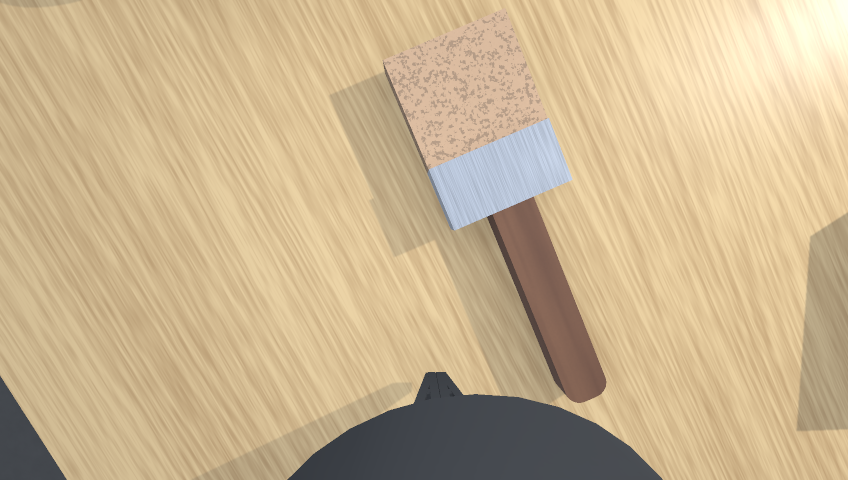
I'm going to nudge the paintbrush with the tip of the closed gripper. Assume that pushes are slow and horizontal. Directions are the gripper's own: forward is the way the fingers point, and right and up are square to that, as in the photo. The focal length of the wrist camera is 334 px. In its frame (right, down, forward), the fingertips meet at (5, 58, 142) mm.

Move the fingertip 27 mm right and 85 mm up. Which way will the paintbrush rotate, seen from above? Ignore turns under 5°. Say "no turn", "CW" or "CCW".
no turn
